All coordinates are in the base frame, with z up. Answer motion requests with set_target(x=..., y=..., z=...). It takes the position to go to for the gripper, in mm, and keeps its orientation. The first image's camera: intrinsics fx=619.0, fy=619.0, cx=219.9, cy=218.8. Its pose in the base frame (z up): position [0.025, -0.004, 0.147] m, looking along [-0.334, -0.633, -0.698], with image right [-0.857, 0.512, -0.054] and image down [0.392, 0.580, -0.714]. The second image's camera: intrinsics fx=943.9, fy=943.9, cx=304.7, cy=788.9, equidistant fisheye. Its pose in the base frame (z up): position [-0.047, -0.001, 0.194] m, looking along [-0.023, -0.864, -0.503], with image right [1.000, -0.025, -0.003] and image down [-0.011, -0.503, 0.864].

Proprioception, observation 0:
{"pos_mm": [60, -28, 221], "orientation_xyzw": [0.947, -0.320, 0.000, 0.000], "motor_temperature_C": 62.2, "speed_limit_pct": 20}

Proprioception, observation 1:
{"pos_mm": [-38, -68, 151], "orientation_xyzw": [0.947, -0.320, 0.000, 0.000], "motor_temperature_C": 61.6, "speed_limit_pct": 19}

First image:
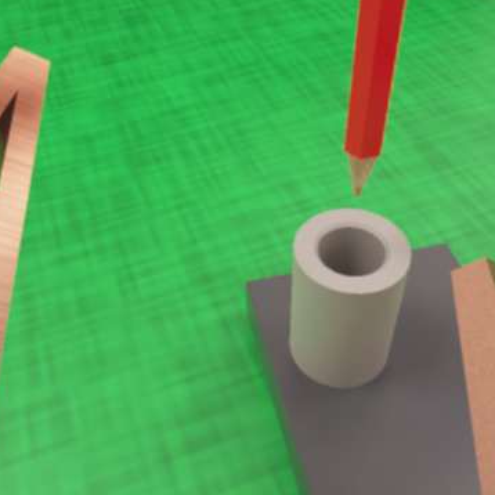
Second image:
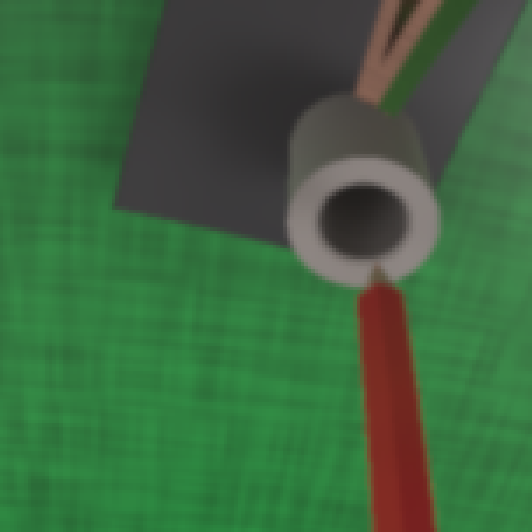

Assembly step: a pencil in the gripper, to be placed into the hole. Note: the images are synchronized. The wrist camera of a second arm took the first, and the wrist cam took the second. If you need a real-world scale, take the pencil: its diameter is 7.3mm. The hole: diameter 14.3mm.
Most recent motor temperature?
61.6 C
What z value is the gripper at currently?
151 mm
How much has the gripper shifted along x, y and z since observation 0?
[-98, -40, -70]
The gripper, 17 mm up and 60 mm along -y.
set_target(x=-38, y=-128, z=168)
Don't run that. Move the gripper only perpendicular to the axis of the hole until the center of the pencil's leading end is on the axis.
set_target(x=-39, y=-69, z=151)
